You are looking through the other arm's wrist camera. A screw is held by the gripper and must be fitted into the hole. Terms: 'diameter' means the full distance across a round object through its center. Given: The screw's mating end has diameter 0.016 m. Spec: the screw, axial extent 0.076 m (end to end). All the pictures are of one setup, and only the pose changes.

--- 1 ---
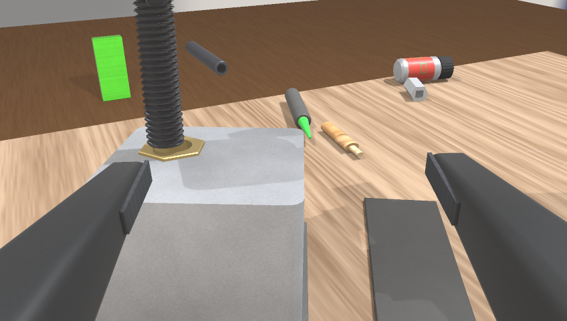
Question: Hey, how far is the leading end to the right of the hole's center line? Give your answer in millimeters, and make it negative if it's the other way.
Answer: -3
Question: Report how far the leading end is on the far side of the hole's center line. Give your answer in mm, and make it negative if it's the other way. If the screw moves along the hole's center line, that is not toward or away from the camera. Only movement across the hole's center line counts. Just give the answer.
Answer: -4
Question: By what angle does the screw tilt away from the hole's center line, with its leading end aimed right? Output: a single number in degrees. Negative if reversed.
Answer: 0

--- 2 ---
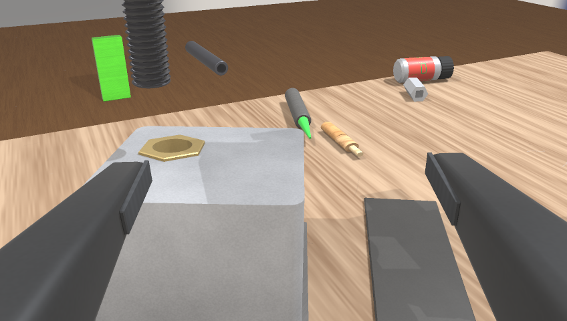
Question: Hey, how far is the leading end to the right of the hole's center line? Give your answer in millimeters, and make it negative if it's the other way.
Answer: -6
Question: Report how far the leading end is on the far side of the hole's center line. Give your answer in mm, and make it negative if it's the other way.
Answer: 0
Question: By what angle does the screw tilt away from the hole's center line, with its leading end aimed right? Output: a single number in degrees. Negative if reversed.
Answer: 1

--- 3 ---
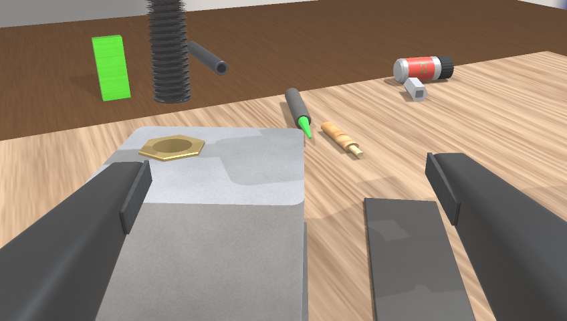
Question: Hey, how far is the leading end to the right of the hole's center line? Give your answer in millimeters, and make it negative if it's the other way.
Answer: 2
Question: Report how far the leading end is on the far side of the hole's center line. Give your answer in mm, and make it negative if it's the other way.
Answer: -5
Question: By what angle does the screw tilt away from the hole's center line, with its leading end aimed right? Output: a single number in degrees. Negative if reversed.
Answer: -1

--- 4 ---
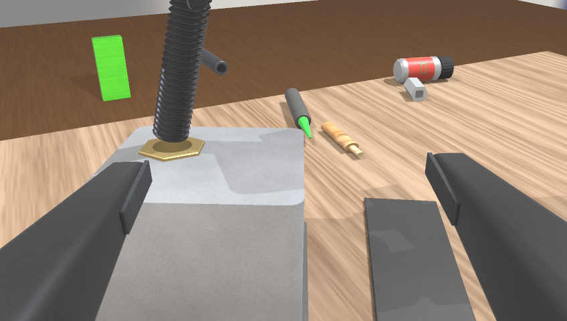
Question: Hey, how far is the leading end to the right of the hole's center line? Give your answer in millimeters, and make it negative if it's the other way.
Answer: 0
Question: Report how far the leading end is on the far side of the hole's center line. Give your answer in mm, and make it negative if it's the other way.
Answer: 3
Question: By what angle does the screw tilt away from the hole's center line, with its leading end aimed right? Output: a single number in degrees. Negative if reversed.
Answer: -12

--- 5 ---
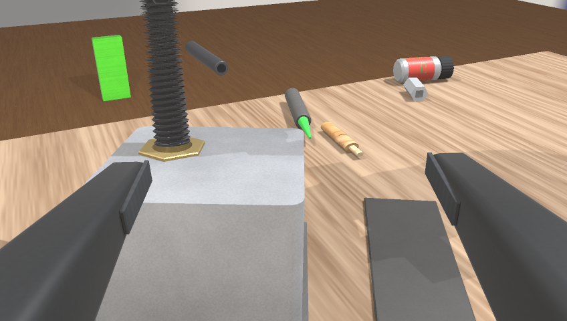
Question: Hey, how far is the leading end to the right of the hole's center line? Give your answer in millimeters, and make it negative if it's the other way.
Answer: 0
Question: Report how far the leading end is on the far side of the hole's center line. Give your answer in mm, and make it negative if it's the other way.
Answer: 0
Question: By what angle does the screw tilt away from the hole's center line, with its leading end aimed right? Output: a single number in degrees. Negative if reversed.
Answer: 0

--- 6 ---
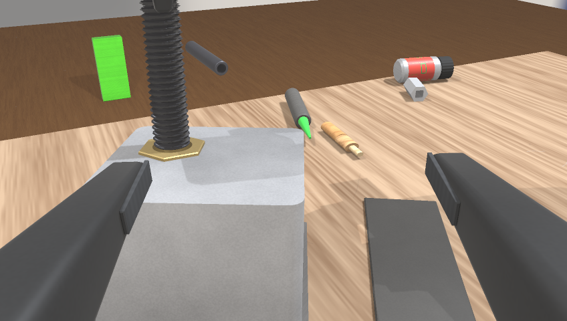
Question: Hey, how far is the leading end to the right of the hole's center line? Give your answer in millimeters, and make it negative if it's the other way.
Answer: 0
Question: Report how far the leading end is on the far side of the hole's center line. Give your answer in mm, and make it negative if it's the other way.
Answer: 0
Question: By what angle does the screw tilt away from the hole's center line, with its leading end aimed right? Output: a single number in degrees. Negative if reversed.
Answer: 0

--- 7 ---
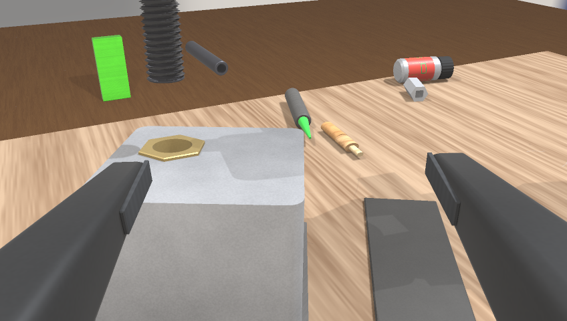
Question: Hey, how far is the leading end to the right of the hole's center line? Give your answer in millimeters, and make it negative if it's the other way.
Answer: 0
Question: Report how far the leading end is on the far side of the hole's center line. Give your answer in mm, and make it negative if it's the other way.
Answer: 2
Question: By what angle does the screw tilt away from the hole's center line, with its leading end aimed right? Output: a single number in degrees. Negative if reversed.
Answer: 0

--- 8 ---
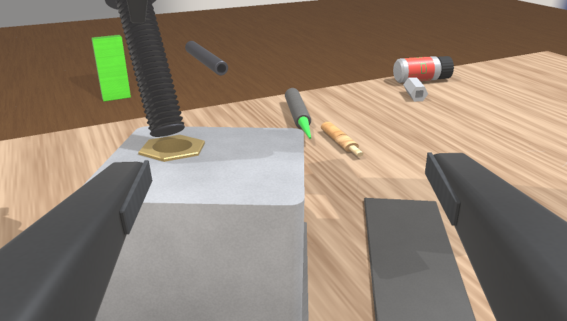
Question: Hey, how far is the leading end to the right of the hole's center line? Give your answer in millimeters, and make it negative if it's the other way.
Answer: -1
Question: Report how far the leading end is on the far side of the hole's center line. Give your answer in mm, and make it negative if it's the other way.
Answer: 4
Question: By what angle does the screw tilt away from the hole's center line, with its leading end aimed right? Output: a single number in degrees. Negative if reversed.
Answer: 9
